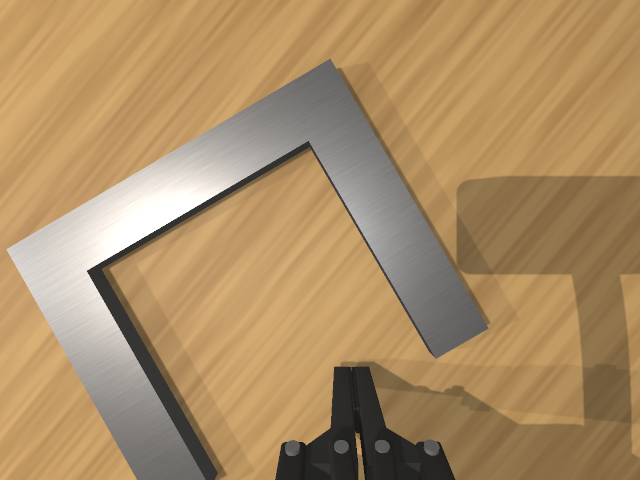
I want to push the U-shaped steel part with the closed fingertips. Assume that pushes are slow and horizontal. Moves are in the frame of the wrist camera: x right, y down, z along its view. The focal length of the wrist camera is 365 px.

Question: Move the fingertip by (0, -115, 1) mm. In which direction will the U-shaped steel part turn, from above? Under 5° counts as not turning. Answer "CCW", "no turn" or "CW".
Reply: CCW
